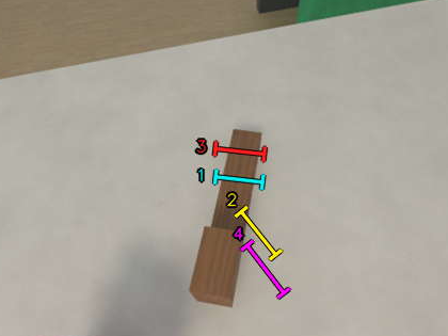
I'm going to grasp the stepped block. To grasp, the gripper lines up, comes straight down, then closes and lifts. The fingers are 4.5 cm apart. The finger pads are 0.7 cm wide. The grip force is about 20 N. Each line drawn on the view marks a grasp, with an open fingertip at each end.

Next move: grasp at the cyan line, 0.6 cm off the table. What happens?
It's held firmly, and lifts cleanly.
